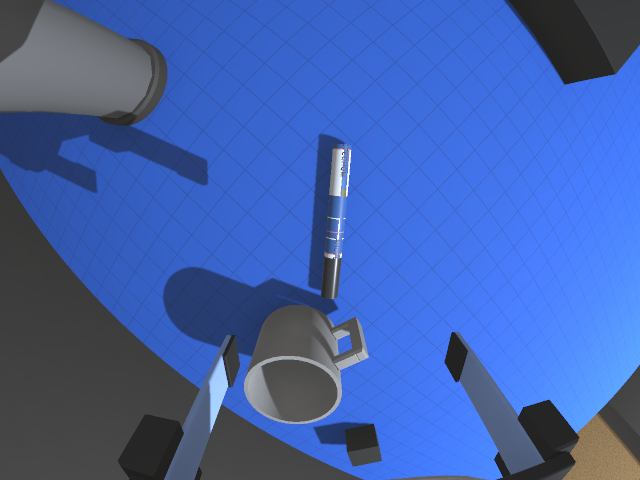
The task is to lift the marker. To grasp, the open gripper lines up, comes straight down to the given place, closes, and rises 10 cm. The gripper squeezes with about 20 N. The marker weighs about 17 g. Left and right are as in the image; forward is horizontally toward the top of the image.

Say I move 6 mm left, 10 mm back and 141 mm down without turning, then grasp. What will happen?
It's held firmly, and lifts cleanly.

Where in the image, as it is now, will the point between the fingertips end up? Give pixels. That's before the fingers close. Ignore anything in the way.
(327, 271)
